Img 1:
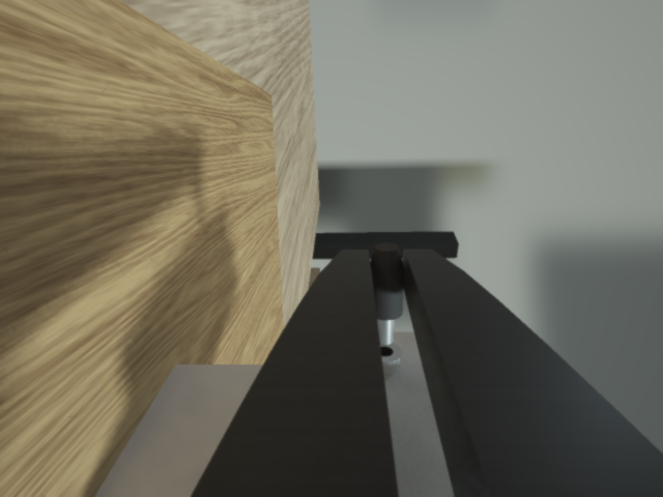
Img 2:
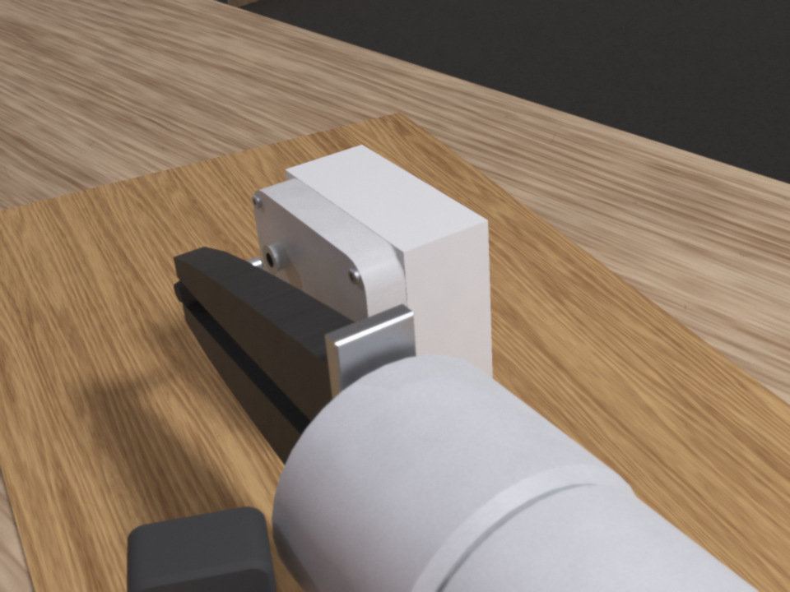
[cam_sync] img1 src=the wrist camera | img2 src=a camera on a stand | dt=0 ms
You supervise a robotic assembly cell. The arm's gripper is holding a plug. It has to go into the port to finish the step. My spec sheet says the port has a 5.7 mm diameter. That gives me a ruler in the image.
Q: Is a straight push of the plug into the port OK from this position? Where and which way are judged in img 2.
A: Yes. It's lined up and straight, so slide it straight in.
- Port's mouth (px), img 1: (384, 351)
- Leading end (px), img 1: (384, 342)
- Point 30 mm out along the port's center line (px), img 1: (386, 265)
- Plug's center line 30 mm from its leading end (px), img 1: (386, 254)
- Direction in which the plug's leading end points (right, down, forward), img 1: [0.03, 0.93, 0.36]
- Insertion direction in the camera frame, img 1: [0.03, 0.93, 0.36]
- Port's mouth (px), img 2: (269, 260)
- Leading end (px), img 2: (261, 263)
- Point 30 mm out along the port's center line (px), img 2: (193, 287)
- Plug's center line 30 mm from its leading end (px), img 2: (184, 290)
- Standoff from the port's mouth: 3.6 mm
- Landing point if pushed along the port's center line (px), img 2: (269, 260)
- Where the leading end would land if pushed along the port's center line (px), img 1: (384, 351)
